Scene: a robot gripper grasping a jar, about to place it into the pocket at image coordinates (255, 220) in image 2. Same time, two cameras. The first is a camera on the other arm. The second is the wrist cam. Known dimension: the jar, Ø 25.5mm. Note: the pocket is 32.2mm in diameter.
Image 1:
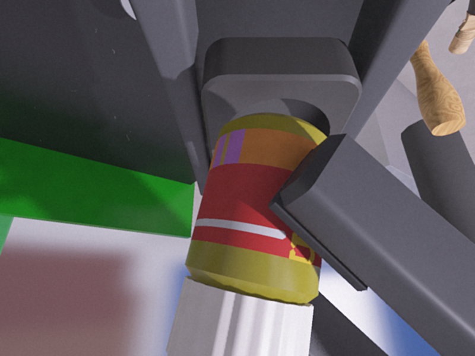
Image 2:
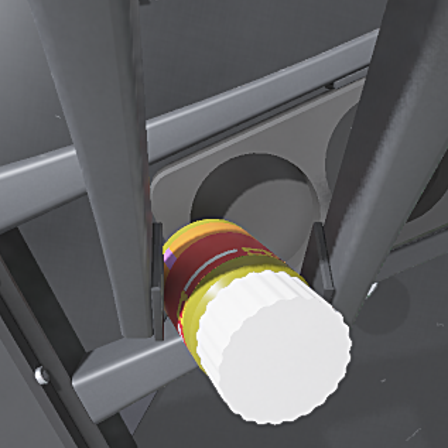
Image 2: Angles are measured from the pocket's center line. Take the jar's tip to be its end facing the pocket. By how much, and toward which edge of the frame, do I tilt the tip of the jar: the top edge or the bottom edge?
6.2° toward the bottom edge
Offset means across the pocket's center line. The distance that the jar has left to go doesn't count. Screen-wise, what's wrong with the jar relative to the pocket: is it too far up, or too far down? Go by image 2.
It's too far down on the screen.
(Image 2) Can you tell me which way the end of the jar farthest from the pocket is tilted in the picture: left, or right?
Right
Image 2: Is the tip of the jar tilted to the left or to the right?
The tip is tilted to the left.
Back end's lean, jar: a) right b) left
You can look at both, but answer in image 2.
a
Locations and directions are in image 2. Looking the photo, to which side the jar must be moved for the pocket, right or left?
Right
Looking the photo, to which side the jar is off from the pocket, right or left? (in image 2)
Left
